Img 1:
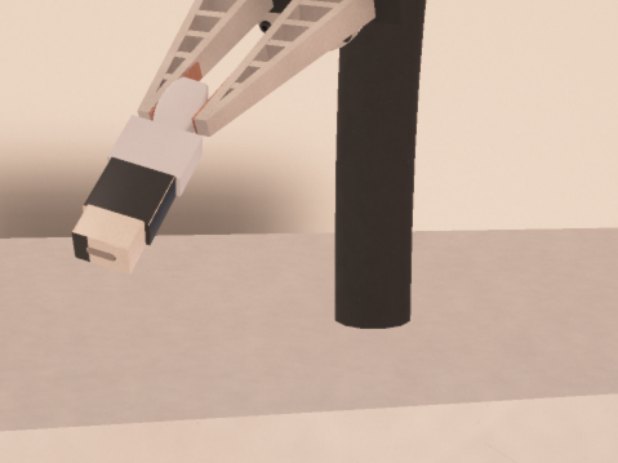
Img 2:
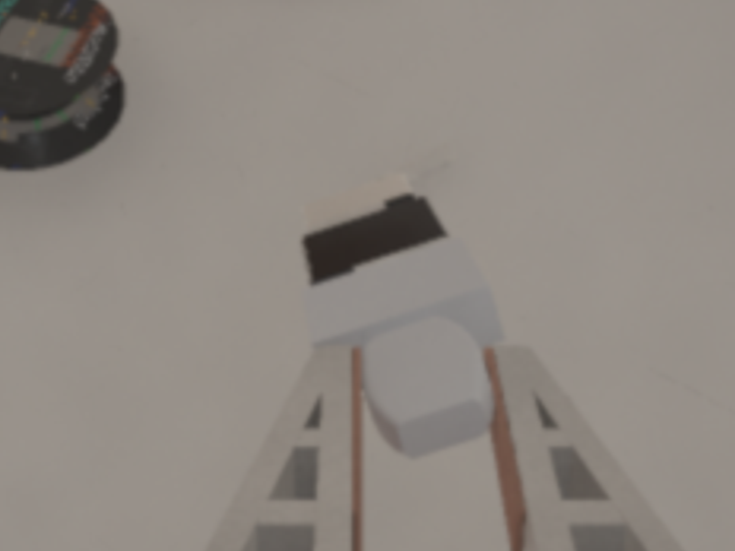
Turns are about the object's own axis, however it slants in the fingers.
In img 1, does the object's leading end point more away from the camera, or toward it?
Toward
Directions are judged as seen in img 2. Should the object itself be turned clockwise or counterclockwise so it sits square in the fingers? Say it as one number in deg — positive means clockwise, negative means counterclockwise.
17
